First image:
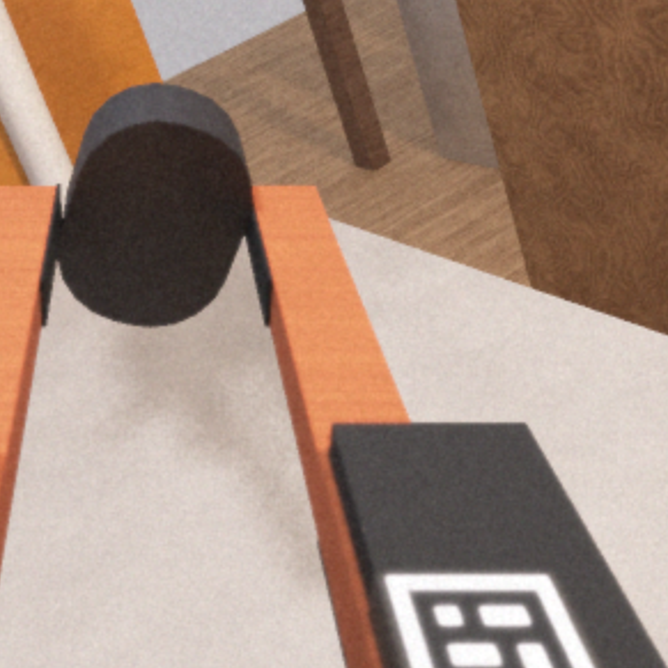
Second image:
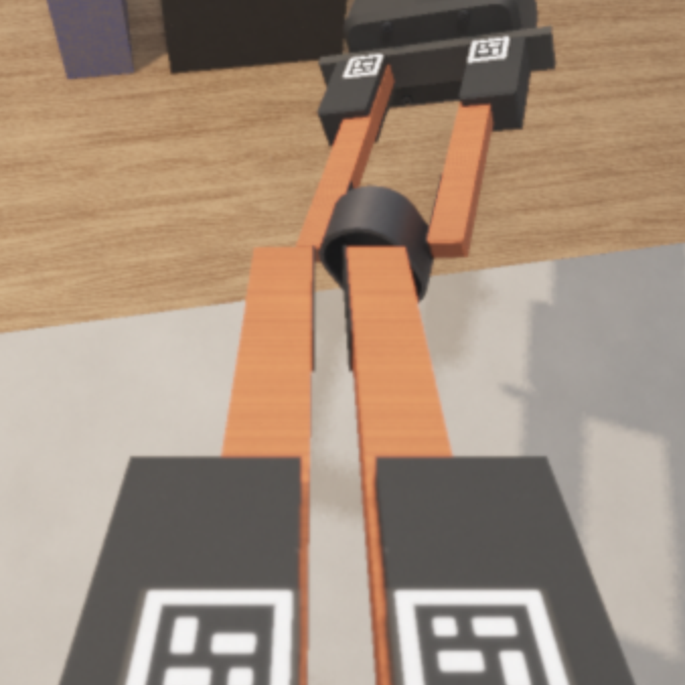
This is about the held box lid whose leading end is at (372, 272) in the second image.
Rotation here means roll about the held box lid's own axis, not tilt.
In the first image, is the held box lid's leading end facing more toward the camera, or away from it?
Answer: away
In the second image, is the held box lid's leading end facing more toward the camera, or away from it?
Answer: toward
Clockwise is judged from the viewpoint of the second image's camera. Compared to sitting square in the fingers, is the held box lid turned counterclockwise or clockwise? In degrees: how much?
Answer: 17.0° counterclockwise
